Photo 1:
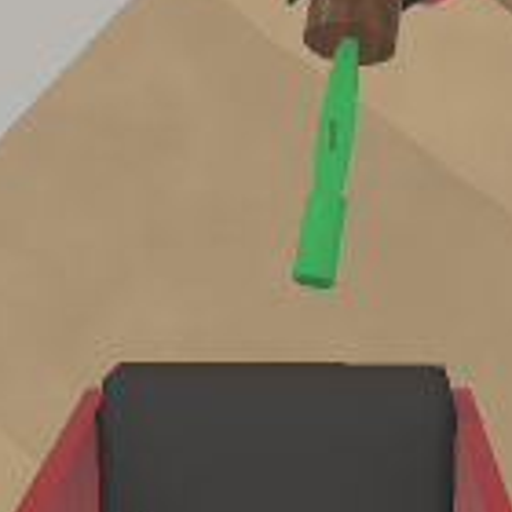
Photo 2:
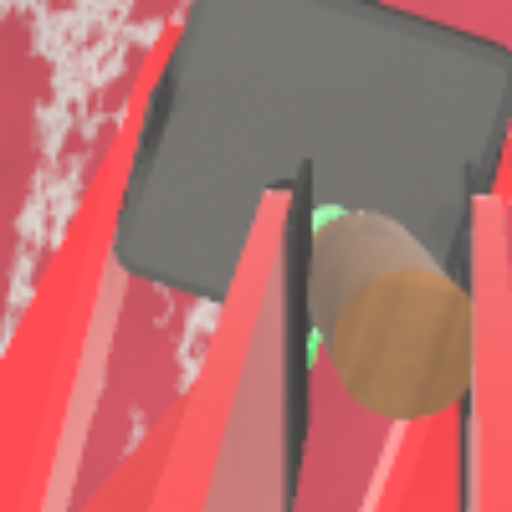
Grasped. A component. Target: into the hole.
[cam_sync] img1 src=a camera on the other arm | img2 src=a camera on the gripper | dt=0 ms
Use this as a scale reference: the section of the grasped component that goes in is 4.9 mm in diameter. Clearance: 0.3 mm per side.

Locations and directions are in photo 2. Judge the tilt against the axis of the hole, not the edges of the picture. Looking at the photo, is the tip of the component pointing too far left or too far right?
It's pointing too far left.

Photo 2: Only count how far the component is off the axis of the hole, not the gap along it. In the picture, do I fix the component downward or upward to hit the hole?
Fix it upward in the picture.

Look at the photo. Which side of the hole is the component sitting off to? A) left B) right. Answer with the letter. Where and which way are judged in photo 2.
B

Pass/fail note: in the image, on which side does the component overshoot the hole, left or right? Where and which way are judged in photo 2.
Right

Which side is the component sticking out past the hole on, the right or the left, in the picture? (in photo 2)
right
